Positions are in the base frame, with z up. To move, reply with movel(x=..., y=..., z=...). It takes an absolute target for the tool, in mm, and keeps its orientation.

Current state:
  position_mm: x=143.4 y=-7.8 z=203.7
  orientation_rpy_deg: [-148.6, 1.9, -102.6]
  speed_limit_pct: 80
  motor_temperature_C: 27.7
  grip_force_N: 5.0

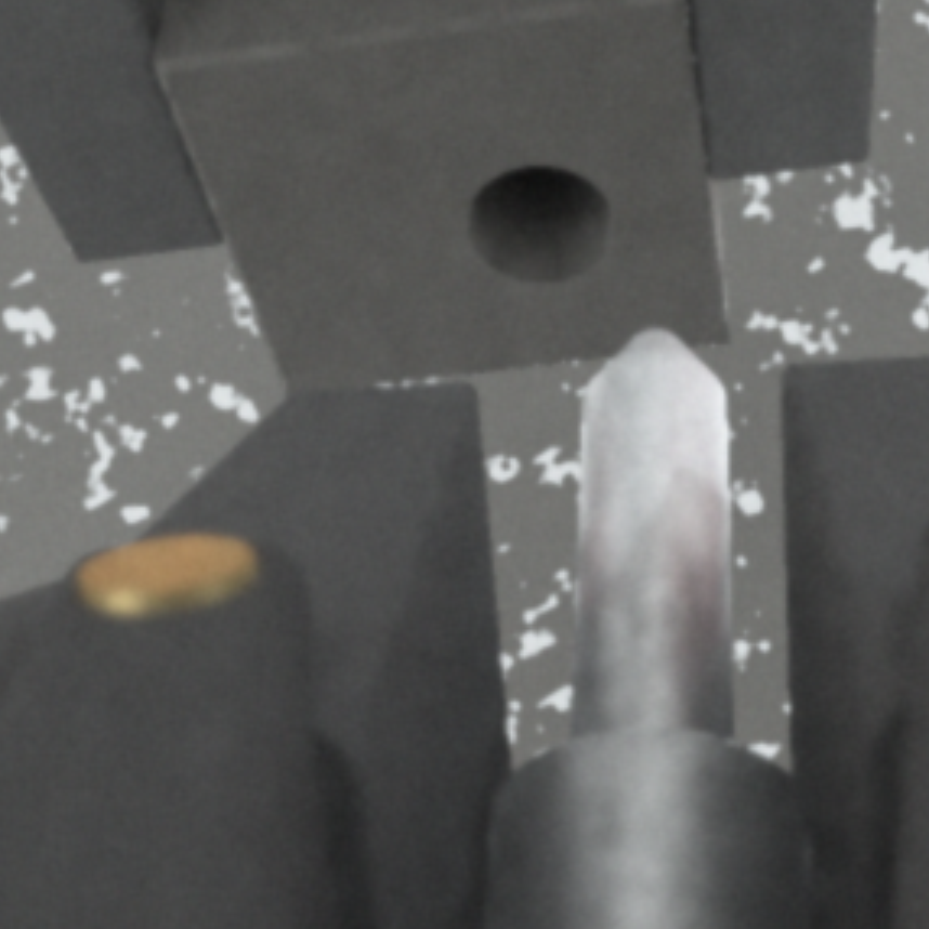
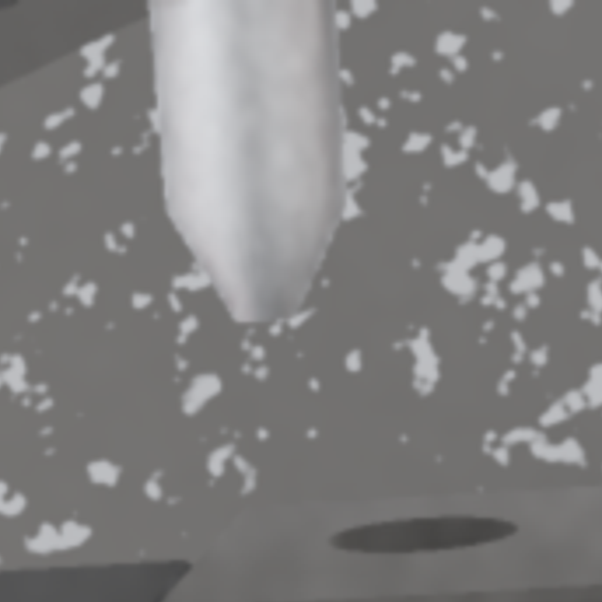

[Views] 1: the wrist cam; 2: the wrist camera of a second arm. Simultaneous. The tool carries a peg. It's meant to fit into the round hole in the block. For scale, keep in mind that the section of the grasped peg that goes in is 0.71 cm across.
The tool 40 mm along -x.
movel(x=103.4, y=-7.8, z=203.7)
